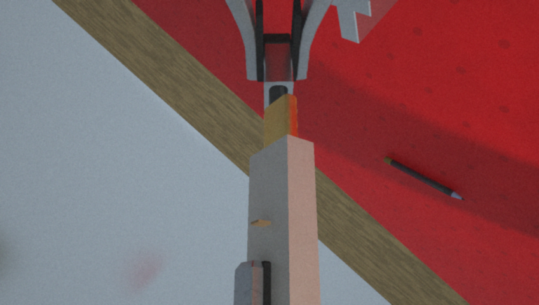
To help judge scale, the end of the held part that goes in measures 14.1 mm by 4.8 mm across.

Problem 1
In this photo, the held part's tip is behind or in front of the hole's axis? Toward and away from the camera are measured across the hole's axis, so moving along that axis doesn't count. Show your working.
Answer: Tip at [280, 103], hole at [278, 99]
Gap along the axis ≈ 7.7 mm
Pushed straight in, it lands at [279, 85]
Its miss has a component of 13.9 px toward the viewer
Scale that way ≈ 1.85 px/mm
Offset = 13.9 / 1.85 = 7.5 mm
Answer: in front
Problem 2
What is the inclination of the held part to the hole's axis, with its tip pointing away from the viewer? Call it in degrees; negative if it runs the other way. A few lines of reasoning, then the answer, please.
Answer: Tip at [280, 103]
50 mm back along its center line: [281, 257]
If it were straight, that would be at [286, 252]
The difference has a component of 6.9 px away from the viewer
At about 1.11 px/mm, that's 6.9 / 1.11 = 6.2 mm
Its back end leans asin(6.2 / 50) = 7° that way, so its tip points toward the viewer
Answer: -7
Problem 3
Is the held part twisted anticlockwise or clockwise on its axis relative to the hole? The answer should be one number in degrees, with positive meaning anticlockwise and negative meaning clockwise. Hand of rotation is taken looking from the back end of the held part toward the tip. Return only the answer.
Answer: -34
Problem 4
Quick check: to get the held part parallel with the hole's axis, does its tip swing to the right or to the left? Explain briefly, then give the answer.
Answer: Tip at [280, 103]
50 mm back along its center line: [281, 257]
If it were straight, that would be at [286, 252]
The difference has a component of 5.9 px to the left
At about 3.66 px/mm, that's 5.9 / 3.66 = 1.6 mm
Its back end leans asin(1.6 / 50) = 2° that way, so its tip points to the right
Answer: left
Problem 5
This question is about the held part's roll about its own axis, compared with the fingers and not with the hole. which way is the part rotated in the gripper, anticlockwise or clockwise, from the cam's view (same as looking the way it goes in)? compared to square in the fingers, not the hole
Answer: anticlockwise
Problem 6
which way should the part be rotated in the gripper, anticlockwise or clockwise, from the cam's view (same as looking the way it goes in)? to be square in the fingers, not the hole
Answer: clockwise
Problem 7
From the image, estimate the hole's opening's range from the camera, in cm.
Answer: 14.5 cm
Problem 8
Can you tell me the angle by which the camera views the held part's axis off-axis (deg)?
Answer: 59°
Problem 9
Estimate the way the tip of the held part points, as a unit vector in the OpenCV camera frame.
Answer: [0.00, -0.91, 0.41]
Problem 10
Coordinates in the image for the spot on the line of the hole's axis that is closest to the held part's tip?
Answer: [278, 117]
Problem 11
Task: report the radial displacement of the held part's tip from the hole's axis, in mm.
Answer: 7.5 mm
